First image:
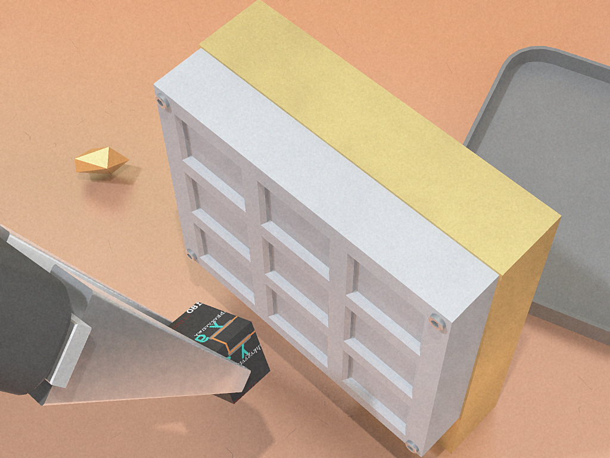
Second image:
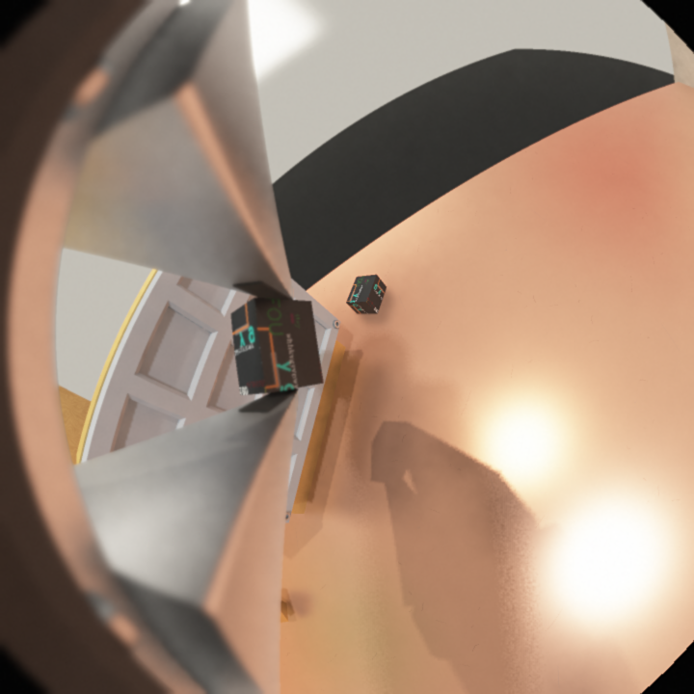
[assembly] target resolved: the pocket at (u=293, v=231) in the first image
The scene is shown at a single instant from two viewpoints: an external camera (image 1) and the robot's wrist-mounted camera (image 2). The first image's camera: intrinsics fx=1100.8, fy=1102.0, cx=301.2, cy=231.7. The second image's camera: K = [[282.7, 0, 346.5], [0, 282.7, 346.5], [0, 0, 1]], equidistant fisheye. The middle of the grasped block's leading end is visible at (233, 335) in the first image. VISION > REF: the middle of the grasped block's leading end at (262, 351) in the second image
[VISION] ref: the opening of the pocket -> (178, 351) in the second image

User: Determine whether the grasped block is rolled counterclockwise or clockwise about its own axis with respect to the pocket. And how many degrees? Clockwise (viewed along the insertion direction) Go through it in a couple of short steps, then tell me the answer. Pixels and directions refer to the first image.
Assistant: Across its leading end, its midline runs from (224, 311) to (243, 359)
Matched to the pocket, that would run from (235, 318) to (232, 352)
So it's rolled about 29° counterclockwise
=> Counterclockwise, 29°

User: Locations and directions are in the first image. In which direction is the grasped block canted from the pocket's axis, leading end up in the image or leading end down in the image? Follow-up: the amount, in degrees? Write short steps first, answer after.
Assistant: Leading end at (233, 335)
10 mm back along its center line: (216, 350)
If it were straight, that would be at (215, 352)
The difference has a component of 0.6 px up in the image
At about 2.52 px/mm, that's 0.6 / 2.52 = 0.2 mm
Its back end leans asin(0.2 / 10) = 1° that way, so its leading end points down in the image
=> Down, 1°

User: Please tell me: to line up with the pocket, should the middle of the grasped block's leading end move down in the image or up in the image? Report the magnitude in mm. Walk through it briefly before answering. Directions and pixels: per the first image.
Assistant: Leading end at (233, 335), pocket at (293, 231)
Gap along the axis ≈ 42.7 mm
Pushed straight in, it lands at (307, 268)
Its miss has a component of 36.7 px down in the image
Scale that way ≈ 2.45 px/mm
Offset = 36.7 / 2.45 = 15.0 mm
=> Up, 15.0 mm

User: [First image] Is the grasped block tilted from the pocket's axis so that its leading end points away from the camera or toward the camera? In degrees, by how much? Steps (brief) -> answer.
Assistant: If it were straight, the grasped block would be seen about 74° from end-on
It's seen about 65° from end-on
Its back end leans 74 - 65 = 9° toward the camera, so its leading end points away from the camera
=> Away, 9°

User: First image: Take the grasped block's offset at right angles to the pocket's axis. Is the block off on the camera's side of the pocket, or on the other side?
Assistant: the other side

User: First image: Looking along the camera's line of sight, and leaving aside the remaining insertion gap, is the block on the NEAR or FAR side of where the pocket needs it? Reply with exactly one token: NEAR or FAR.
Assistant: FAR
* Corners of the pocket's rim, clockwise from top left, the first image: (260, 186), (326, 239), (325, 276), (263, 225)
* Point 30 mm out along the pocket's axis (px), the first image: (240, 279)
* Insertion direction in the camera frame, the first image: [0.69, -0.62, 0.37]
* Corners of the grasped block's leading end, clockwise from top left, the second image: (230, 313), (282, 314), (292, 386), (240, 395)
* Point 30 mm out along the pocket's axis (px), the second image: (201, 347)
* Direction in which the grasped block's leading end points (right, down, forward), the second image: [-0.71, 0.17, 0.68]
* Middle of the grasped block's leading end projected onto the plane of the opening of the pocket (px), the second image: (216, 355)

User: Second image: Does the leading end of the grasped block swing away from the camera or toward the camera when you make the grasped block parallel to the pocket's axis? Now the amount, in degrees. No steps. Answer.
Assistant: Toward, 7°

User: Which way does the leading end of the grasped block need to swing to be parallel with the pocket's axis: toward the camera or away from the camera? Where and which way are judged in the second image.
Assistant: Toward
